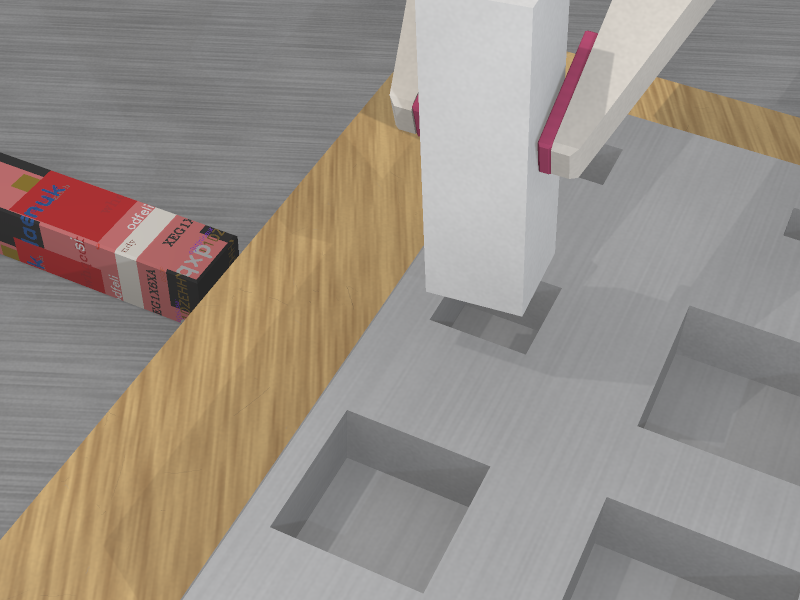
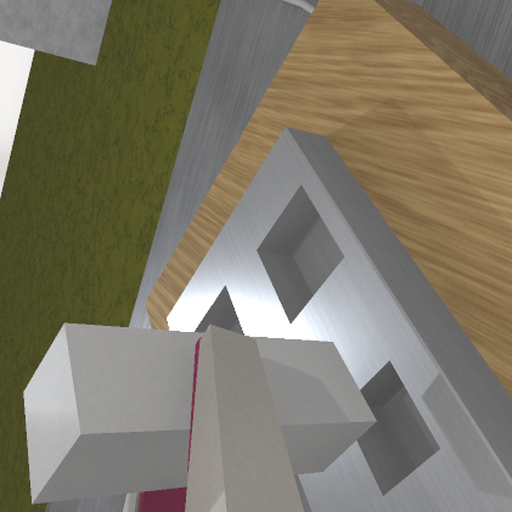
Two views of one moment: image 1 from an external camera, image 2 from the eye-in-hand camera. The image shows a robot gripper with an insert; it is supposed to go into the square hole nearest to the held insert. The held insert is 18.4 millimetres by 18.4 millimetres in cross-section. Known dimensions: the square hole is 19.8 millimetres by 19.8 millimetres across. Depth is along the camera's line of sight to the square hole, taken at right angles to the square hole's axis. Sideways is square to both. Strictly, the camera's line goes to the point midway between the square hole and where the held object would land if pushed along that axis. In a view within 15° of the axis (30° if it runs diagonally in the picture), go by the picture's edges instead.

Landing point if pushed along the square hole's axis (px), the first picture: [485, 322]
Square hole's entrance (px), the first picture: [496, 303]
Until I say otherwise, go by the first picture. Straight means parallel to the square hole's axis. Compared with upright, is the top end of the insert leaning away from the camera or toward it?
away
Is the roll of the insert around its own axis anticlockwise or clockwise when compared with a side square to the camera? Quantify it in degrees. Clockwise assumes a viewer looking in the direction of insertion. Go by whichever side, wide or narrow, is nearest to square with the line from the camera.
20 degrees clockwise
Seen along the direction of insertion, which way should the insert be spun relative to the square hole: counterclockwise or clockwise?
It should be spun clockwise.
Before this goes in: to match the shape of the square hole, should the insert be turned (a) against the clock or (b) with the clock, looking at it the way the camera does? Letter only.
b
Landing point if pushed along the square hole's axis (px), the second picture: [373, 402]
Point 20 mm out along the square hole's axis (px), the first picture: [506, 227]
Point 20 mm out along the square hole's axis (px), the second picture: [315, 433]
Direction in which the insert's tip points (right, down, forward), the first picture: [0.04, 0.74, 0.68]
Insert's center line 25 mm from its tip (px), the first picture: [492, 161]
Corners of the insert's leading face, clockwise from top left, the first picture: [462, 230], [555, 253], [522, 316], [425, 291]
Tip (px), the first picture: [491, 272]
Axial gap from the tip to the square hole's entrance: 13.5 mm
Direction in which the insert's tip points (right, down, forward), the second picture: [0.80, 0.23, 0.56]
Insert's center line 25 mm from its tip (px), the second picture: [234, 407]
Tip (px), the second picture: [328, 405]
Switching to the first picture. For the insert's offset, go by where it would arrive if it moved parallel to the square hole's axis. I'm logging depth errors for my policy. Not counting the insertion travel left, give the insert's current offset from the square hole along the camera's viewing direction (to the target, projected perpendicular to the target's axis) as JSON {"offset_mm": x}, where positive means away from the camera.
{"offset_mm": -5.4}
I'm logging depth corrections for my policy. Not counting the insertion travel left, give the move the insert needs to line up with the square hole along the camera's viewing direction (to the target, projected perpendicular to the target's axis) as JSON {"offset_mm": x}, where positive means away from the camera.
{"offset_mm": 5.4}
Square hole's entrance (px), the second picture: [386, 426]
